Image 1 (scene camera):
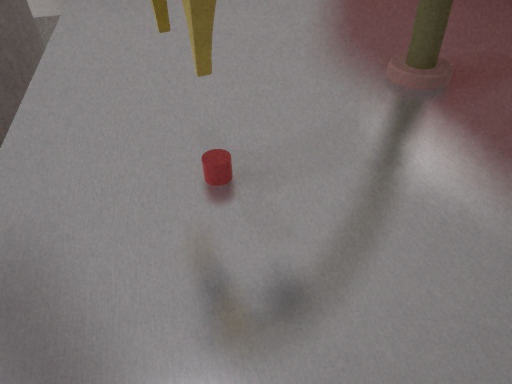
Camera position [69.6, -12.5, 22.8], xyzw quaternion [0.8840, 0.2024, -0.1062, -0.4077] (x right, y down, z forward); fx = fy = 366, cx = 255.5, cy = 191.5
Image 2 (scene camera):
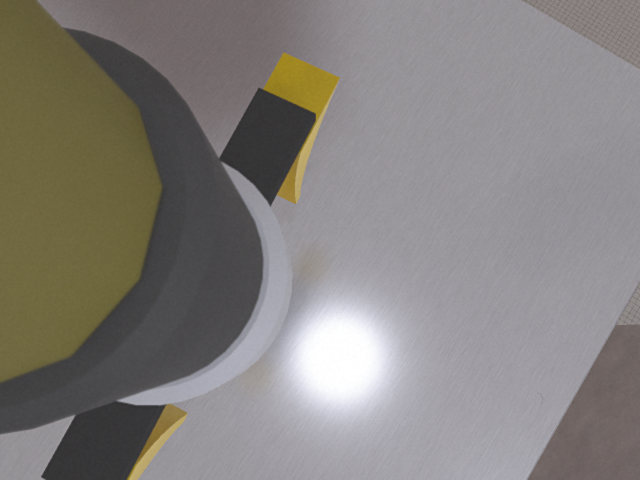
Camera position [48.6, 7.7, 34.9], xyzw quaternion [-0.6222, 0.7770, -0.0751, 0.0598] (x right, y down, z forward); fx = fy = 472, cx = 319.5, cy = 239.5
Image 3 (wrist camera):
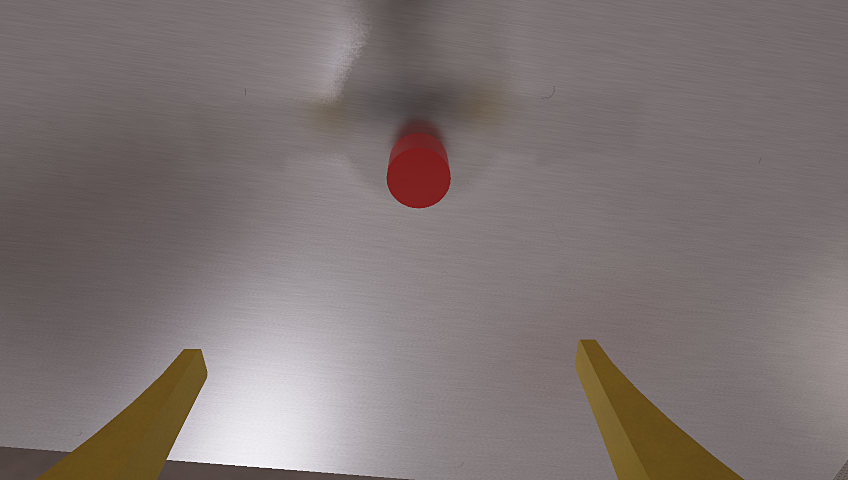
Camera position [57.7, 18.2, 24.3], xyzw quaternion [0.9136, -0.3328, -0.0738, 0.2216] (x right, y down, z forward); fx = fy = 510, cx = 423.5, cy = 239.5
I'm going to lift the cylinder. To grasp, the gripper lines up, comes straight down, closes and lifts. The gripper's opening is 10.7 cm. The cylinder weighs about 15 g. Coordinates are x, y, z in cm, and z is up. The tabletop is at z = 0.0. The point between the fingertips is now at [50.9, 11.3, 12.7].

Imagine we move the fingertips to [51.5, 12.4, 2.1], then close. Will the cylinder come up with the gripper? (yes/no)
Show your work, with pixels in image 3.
Open fingertips: [279, 186] and [511, 181]
Their height above the table: 2.1 cm
Way in: clear.
The fingers overlap it by 0.3 cm from their tips.
Width at the pads: 2.8 cm
Once gripped, the pads press on it head-on.
Weight: about 15 g
Center of mass: [418, 169], 0.3 cm horizontally from the middle of where it's gripped
The pads can hold that.
Answer: yes
